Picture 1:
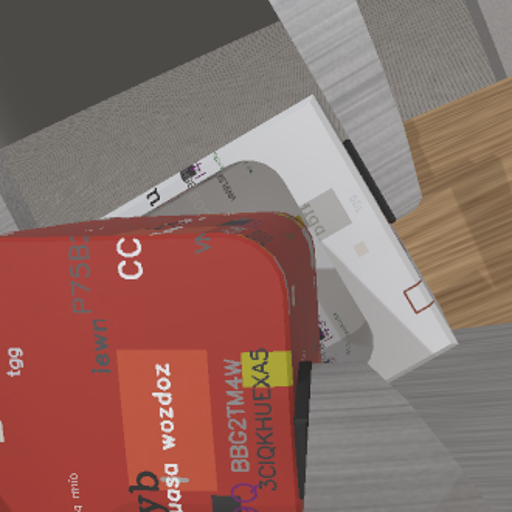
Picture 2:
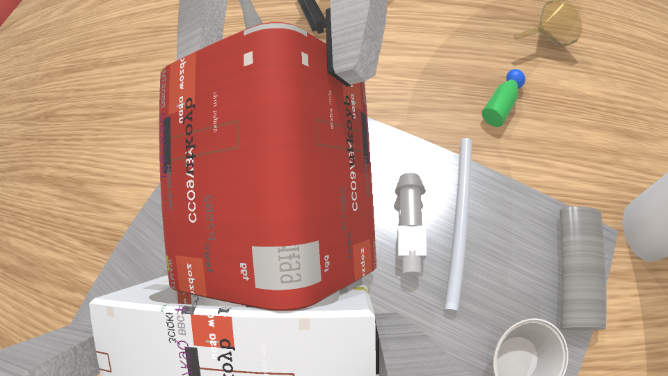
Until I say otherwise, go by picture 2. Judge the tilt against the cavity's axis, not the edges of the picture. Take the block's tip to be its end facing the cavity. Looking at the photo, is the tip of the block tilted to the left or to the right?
To the right.
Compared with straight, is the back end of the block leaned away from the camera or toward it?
Toward the camera
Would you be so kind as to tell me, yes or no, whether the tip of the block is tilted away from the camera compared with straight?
Yes
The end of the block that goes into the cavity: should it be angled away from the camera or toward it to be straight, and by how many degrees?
Toward the camera, 3°
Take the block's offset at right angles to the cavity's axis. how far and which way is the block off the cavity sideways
6.4 mm right
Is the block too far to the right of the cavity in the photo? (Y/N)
Y
